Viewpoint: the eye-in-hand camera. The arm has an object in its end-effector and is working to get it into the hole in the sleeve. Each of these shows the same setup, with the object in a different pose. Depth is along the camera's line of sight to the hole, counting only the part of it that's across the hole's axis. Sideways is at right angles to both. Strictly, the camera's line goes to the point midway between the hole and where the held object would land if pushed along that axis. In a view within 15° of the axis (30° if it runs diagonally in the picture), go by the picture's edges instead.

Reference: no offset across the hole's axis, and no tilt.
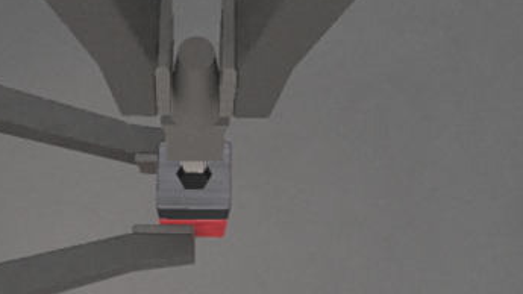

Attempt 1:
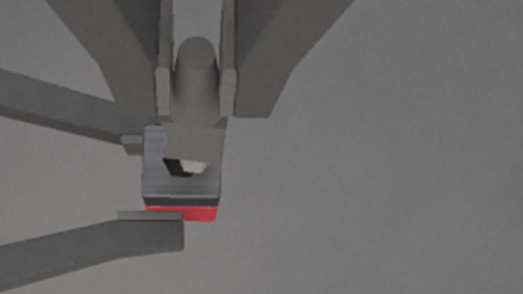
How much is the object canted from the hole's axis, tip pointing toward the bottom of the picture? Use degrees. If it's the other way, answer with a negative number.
3
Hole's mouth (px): [181, 160]

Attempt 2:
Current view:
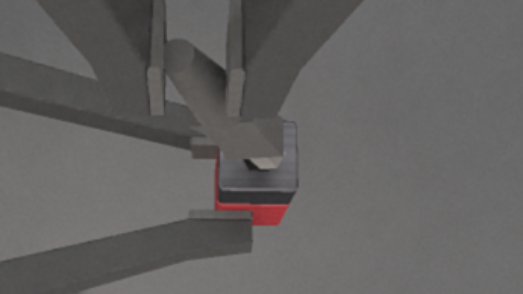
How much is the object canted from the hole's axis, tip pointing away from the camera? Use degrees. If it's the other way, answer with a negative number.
7
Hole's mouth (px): [258, 154]

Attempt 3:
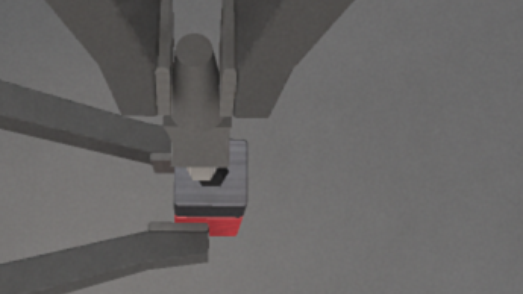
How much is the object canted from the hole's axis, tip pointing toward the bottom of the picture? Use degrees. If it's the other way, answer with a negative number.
1
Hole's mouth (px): [211, 171]

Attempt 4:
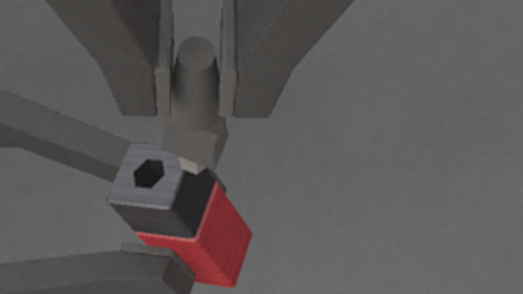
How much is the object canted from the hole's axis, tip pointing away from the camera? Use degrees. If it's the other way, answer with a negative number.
30
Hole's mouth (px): [148, 173]

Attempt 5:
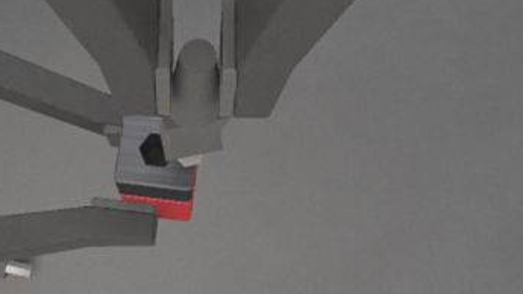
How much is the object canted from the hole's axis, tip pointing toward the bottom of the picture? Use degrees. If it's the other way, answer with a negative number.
-1
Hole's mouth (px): [157, 150]

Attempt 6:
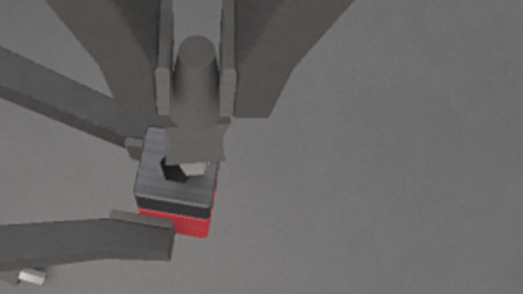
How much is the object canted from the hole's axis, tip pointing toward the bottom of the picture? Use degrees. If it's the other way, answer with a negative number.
0
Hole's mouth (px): [178, 165]
